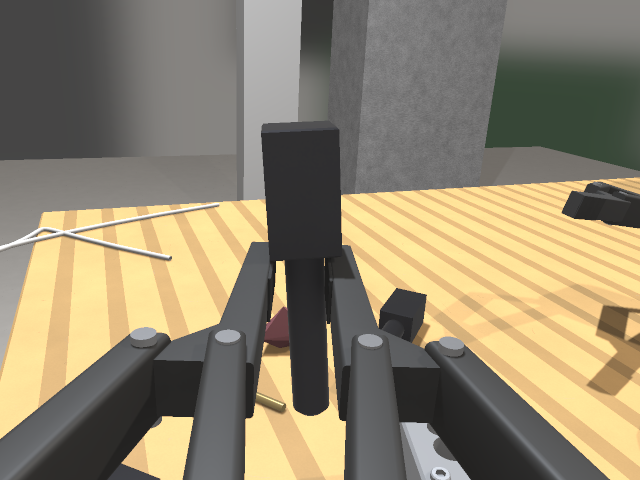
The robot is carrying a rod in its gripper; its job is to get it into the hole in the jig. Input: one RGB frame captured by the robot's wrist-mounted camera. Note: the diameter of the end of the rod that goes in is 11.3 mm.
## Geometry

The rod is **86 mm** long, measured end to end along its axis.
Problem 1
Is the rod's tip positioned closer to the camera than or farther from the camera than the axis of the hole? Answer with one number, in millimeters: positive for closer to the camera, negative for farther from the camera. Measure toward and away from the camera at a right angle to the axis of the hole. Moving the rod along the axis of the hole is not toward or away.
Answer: 11.9
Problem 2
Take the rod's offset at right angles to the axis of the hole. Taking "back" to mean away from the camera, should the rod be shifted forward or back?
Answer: back
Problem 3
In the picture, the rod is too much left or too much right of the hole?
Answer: Too much left
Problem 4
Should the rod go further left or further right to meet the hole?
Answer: right
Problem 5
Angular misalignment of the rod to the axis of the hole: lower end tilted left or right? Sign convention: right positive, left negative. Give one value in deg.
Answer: 5
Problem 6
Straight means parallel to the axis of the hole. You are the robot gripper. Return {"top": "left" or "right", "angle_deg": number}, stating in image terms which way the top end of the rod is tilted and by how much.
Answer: {"top": "left", "angle_deg": 5}
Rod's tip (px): (311, 407)
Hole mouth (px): (450, 448)
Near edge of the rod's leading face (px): (308, 415)
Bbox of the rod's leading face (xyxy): [298, 400, 324, 416]
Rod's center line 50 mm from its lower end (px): (304, 255)
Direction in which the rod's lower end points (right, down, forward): [0.03, 0.95, 0.31]
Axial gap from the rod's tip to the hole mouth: 16.2 mm
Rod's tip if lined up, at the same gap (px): (457, 406)
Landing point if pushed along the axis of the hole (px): (309, 450)
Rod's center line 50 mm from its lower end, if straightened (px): (319, 258)
